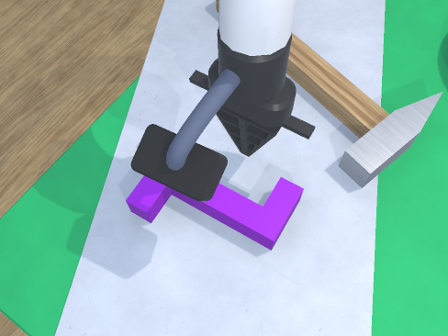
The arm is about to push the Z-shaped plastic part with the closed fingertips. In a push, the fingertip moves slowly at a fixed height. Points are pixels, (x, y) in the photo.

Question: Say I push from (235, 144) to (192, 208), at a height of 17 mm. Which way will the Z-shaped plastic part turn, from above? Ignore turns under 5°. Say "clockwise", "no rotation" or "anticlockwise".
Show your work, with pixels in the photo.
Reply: In the photo, it goes mostly down.
The center of mass is at (215, 200).
The push's line passes left of the center of mass.
Pushing down, left of the center of mass, turns it counterclockwise.
Answer: anticlockwise
